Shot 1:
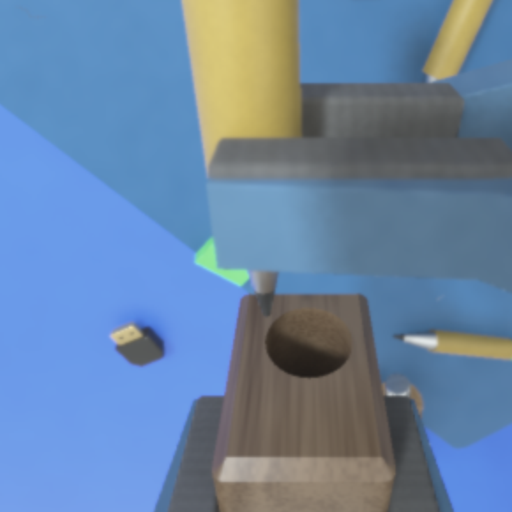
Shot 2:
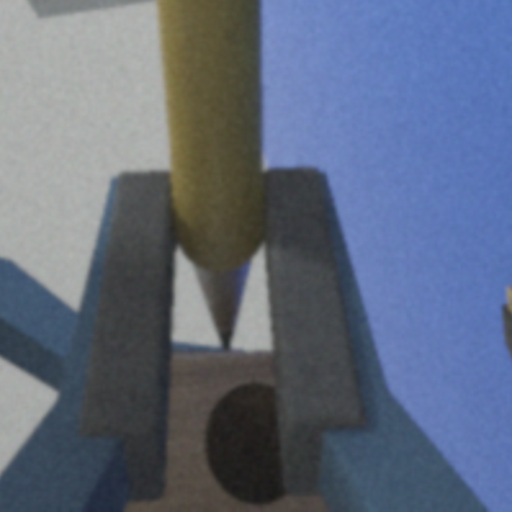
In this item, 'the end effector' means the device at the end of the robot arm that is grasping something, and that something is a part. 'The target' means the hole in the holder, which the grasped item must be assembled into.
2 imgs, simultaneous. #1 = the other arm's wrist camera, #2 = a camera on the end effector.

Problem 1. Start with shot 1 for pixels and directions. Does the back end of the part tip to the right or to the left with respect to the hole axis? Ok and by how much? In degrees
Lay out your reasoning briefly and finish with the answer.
Leading end at (266, 314)
30 mm back along its center line: (254, 164)
If it were straight, that would be at (257, 163)
The difference has a component of 3.3 px to the left
At about 7.08 px/mm, that's 3.3 / 7.08 = 0.5 mm
Its back end leans asin(0.5 / 30) = 1° that way, so its leading end points to the right
Answer: 1° left

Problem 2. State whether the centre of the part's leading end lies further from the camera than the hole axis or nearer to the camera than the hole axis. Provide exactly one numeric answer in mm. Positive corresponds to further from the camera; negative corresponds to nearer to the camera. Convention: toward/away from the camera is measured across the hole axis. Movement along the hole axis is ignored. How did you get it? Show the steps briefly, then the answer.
Shot 1: leading end at (266, 314), hole at (308, 340)
Shot 2: leading end at (226, 347), hole at (256, 439)
Let g be the gap along the axis, d the offset away from shot 1's camera, and s the offset to the right in shot 1
s ≈ -7.7 mm
In shot 1 it looks 4.3 mm out along the axis: 0.65 g + 0.76 d + 0.05 s = 4.3
In shot 2 it looks -4.8 mm across the axis (right is positive): 1.0 d + 0.1 s = -4.8
Solving: g = 11.9 mm, d = -4.0 mm
Answer: -4.0
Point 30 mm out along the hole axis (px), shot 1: (309, 215)
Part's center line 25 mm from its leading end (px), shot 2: (221, 243)
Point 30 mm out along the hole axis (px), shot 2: (254, 323)
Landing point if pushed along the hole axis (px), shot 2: (228, 390)
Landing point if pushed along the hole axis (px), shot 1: (269, 358)

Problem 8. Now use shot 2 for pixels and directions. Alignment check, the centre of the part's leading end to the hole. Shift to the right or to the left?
Right

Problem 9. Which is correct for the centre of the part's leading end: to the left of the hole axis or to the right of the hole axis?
Left
